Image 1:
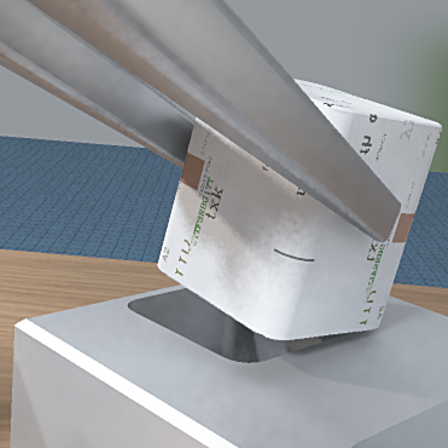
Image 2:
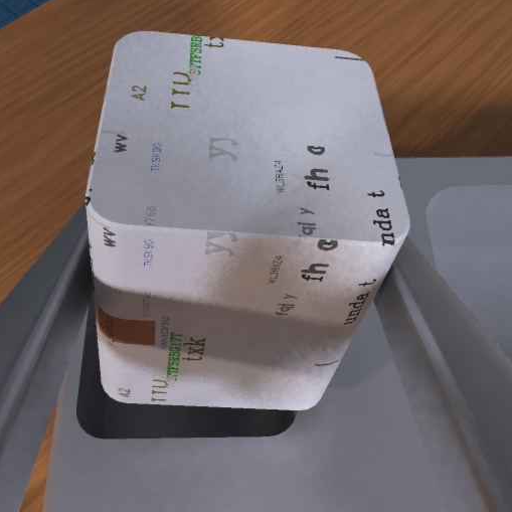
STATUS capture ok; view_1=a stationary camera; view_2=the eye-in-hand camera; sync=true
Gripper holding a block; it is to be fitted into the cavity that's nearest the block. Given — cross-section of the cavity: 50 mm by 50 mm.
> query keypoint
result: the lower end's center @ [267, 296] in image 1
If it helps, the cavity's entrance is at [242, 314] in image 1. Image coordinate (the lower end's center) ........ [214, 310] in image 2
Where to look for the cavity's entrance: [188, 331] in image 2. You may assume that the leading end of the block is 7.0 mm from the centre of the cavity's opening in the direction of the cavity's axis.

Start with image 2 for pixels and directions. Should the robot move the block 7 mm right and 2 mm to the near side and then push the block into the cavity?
Not yet. That move goes the wrong way. Swing the block's back end 8 deg left and 7 deg to the near side, pivoting on its lower end. Shift the block 7 mm left and 2 mm to the near side. Then guide it straight in.
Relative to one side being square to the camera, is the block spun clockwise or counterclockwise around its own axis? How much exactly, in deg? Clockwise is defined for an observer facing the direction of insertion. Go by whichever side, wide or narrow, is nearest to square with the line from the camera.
8 deg counterclockwise
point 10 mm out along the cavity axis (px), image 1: [245, 280]
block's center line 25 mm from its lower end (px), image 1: [292, 210]
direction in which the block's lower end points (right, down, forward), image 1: [-0.25, 0.95, 0.19]
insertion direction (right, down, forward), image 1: [-0.08, 0.98, 0.19]
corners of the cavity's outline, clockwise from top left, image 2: [95, 243], [286, 241], [299, 436], [72, 439]
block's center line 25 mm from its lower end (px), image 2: [226, 244]
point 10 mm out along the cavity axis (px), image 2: [186, 314]
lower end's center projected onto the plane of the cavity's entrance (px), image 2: [215, 322]
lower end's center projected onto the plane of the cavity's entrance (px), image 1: [265, 320]
